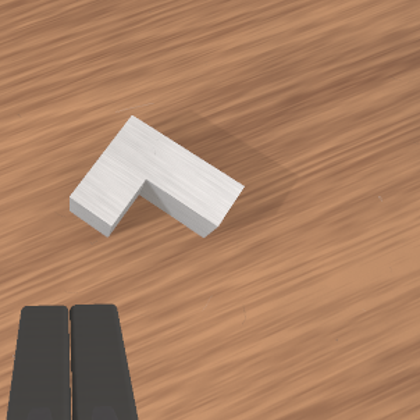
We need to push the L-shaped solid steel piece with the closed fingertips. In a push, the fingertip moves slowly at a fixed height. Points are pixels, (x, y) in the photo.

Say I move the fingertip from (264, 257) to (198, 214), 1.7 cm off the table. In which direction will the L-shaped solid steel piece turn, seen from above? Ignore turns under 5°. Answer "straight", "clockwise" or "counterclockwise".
straight
